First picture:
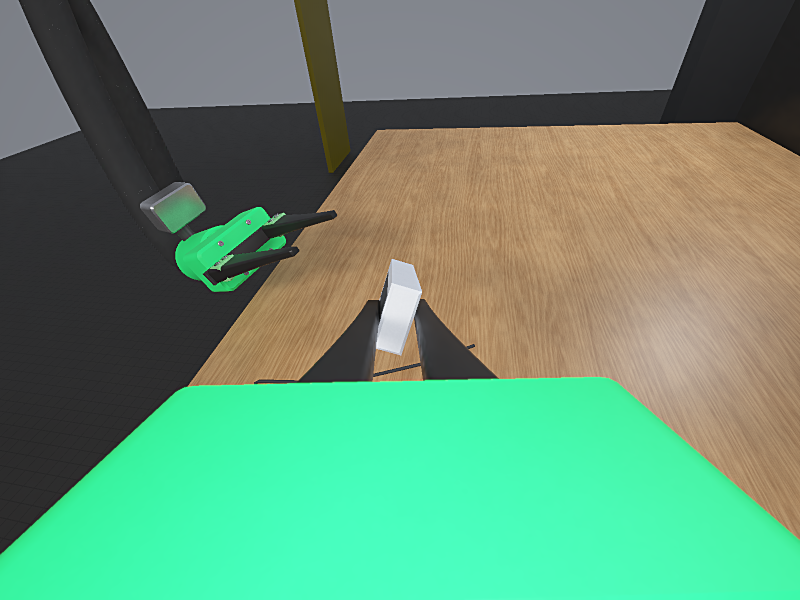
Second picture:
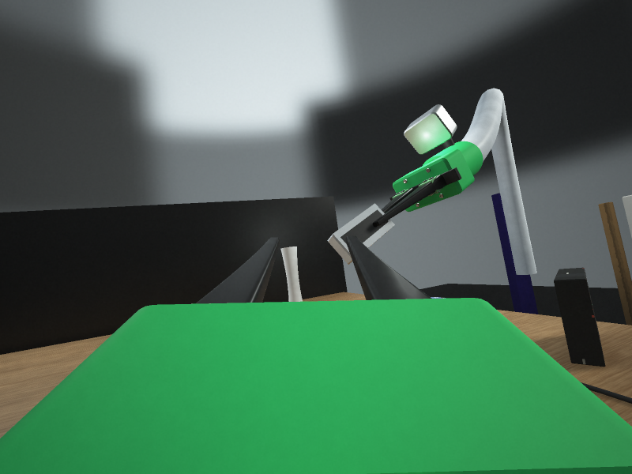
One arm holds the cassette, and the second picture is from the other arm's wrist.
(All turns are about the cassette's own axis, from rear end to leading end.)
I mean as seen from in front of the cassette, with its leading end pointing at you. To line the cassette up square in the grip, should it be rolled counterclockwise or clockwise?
clockwise
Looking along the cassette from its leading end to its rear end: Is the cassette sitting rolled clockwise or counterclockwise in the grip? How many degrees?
18° counterclockwise
